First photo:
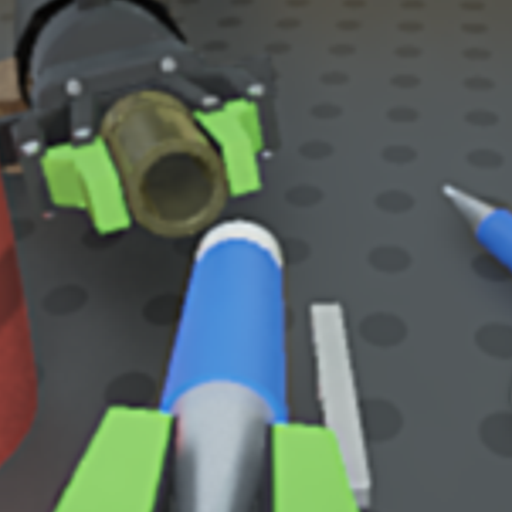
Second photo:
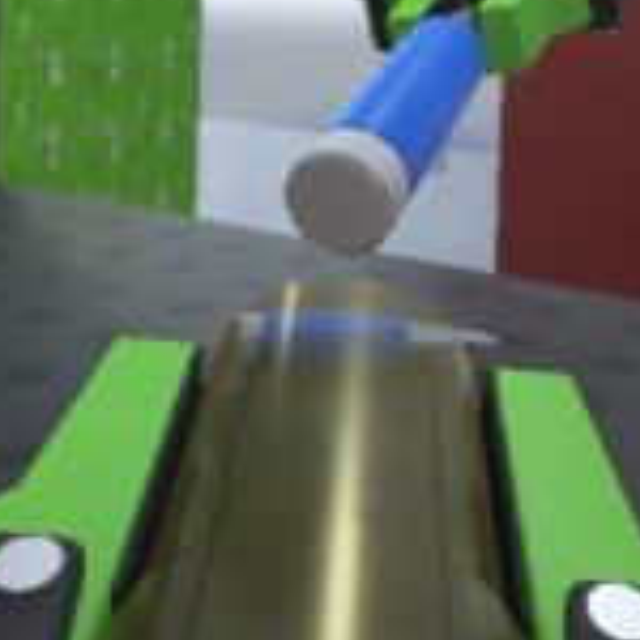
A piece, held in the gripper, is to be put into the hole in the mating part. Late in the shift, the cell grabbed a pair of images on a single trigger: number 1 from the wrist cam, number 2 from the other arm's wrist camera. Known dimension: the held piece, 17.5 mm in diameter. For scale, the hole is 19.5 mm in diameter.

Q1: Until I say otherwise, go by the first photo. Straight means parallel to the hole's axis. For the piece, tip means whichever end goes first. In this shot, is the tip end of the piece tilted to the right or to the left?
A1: It's tilted to the right.

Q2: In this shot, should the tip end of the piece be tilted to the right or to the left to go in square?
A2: It should be tilted to the left.

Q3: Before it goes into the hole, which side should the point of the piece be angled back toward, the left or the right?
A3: It should be angled back toward the left.

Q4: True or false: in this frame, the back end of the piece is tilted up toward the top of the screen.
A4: True

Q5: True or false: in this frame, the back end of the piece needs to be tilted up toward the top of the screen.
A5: False

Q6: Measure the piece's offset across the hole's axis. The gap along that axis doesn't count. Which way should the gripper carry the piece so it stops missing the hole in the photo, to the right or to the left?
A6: It should carry it to the left.

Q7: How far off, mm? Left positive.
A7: -3.3 mm
